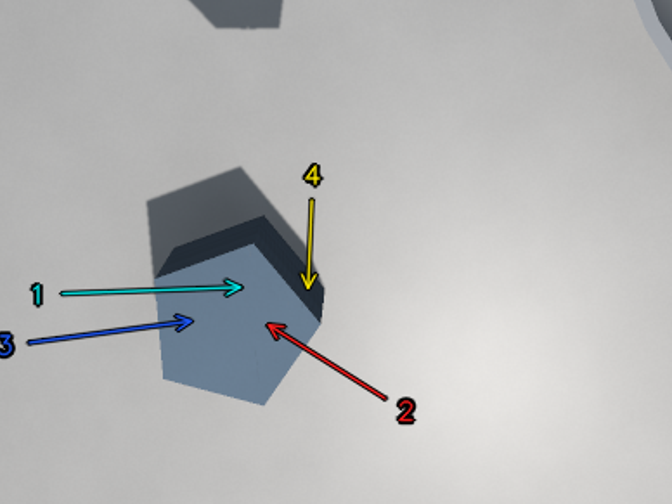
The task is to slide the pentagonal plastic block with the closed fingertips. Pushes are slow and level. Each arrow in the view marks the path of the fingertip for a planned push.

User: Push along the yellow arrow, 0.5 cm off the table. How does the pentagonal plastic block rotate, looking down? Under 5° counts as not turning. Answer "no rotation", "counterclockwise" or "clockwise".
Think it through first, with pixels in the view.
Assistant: The push goes from (311, 199) to (308, 288).
In the view, it goes mostly down.
The center of mass is at (237, 308). Projected to the push's height, it's at (241, 297).
The push's line passes right of the center of mass.
Pushing down, right of the center of mass, turns it clockwise.
Answer: clockwise
